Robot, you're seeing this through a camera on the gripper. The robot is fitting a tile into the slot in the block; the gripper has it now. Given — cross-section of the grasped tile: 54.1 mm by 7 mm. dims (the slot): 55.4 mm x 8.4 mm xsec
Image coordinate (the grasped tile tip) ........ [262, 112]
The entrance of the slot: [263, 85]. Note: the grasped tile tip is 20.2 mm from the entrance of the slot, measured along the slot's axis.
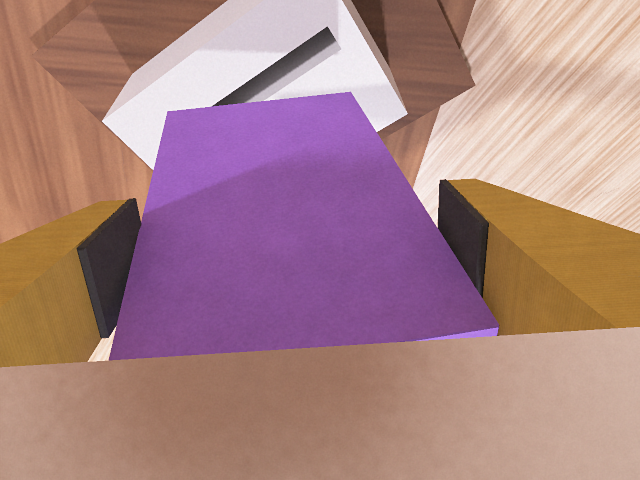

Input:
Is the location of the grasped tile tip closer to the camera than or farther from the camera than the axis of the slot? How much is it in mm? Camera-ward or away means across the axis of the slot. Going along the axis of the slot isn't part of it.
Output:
0 mm
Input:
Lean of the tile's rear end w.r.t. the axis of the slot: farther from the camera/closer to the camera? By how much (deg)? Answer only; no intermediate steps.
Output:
Closer, 5.7 degrees
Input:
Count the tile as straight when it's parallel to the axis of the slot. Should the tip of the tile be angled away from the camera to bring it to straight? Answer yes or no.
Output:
no
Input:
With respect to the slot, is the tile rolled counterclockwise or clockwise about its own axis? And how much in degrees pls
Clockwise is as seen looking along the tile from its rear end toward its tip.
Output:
Clockwise, 30.7 degrees
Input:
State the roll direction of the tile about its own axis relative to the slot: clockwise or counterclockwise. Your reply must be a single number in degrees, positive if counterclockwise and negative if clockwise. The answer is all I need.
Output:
-30.7
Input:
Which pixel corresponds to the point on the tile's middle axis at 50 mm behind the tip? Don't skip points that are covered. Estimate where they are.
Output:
[277, 197]
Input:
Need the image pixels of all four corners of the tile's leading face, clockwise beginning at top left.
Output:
[167, 111], [350, 91], [351, 113], [172, 133]
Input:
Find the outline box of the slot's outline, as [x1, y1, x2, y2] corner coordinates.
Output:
[191, 26, 341, 137]
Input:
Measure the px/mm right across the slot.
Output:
3.1
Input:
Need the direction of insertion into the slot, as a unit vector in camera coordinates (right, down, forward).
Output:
[-0.04, -0.65, 0.76]
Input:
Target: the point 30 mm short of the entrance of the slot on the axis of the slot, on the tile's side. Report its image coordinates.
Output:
[258, 129]
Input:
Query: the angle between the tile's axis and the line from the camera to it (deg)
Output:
21.2 degrees
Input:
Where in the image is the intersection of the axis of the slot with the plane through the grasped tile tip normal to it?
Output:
[260, 113]
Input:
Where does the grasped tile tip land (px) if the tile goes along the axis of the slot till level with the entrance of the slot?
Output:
[265, 84]
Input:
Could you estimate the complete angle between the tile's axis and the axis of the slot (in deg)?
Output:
8.3 degrees
